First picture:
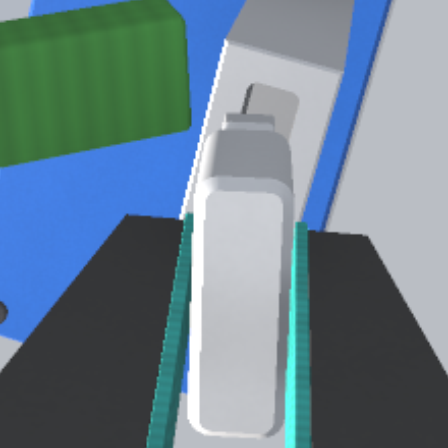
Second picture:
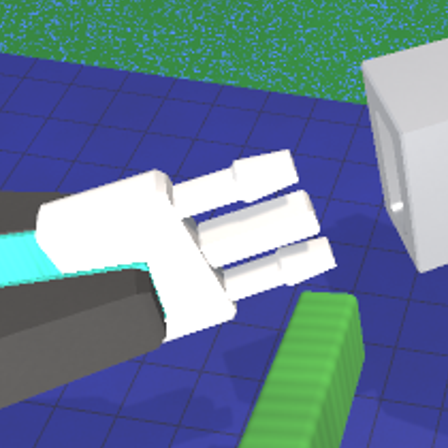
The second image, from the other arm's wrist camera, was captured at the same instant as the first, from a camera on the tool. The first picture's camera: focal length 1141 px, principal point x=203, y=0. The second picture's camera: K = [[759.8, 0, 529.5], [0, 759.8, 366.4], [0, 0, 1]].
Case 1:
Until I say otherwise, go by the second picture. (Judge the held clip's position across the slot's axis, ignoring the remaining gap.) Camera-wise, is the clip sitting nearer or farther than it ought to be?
farther

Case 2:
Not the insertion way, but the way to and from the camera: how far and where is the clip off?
1.4 mm too far from the camera

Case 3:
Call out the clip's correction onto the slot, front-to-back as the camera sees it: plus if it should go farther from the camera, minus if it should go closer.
-1.4 mm

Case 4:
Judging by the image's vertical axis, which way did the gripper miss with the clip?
Down

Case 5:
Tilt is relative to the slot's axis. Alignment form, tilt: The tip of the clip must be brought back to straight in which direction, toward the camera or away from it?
The tip must be brought back 7.6° away from the camera.
